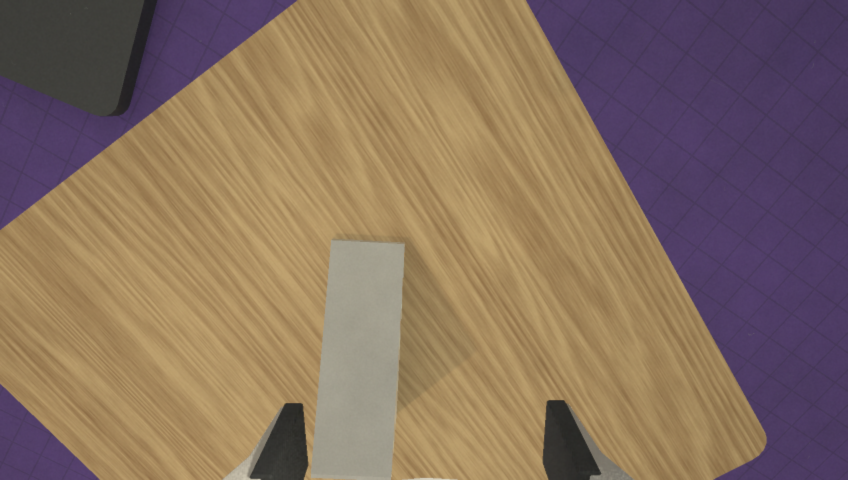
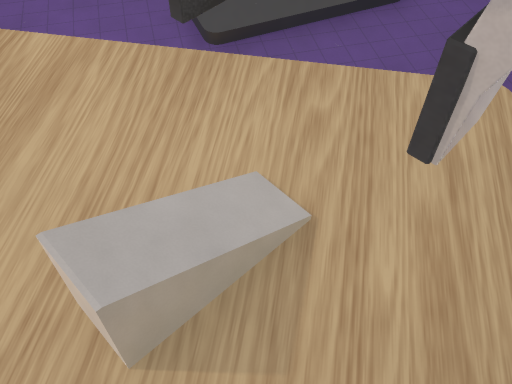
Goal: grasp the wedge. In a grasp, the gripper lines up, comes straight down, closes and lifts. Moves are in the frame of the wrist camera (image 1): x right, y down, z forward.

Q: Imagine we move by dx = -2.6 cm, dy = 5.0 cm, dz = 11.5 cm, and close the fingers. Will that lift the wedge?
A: No.

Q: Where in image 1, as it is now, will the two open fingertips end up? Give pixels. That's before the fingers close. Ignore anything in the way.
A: [312, 437] and [439, 435]

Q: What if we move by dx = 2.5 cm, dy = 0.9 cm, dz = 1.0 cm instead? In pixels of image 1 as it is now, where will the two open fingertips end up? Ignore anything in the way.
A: [396, 450] and [616, 448]

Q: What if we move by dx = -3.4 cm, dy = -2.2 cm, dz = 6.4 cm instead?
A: [265, 318] and [425, 316]
